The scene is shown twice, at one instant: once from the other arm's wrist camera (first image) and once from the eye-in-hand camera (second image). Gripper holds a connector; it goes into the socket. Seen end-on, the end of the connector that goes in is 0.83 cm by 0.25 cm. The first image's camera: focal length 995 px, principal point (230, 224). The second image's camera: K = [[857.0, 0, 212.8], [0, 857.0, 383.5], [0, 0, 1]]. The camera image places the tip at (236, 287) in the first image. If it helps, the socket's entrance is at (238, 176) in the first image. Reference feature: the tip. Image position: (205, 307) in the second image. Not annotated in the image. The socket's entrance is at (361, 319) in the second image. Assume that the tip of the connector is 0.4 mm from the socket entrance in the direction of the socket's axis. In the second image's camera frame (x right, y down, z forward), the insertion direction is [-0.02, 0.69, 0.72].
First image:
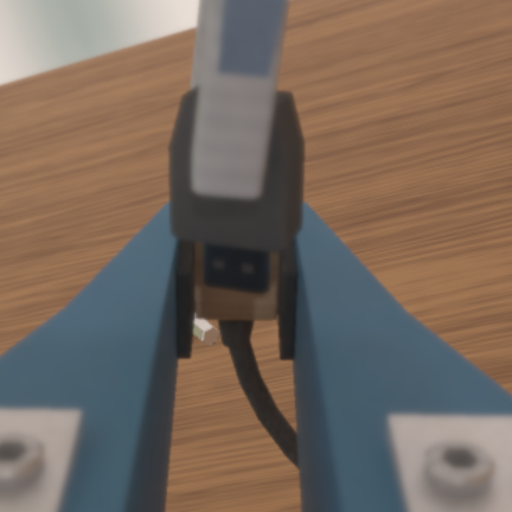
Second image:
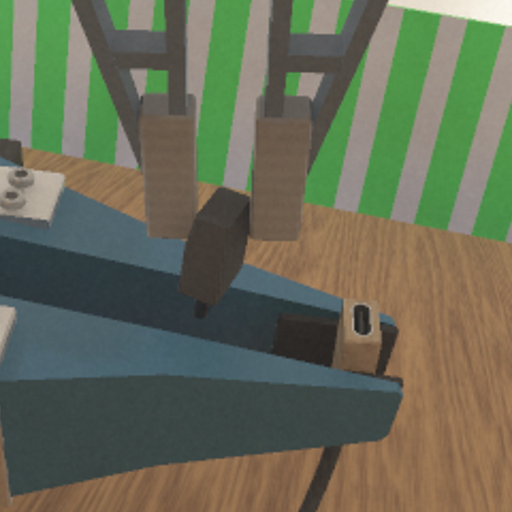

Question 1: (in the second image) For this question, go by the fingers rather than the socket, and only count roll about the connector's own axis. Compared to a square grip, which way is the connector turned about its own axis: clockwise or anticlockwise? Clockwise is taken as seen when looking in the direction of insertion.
clockwise

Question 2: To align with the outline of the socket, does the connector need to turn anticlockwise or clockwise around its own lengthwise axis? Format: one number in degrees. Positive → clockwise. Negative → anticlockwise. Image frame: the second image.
-18

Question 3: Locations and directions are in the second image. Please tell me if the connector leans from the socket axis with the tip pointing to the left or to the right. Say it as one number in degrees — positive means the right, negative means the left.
-7

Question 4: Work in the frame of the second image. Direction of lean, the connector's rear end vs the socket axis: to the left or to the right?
right
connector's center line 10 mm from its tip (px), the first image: (236, 210)
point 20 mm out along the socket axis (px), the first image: (239, 48)
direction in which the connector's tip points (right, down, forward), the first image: [-0.01, 0.93, 0.37]
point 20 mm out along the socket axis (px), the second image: (377, 236)
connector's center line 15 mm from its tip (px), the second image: (216, 247)
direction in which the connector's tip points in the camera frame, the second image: [-0.15, 0.68, 0.72]
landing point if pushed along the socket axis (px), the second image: (205, 308)
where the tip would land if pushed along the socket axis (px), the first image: (236, 290)
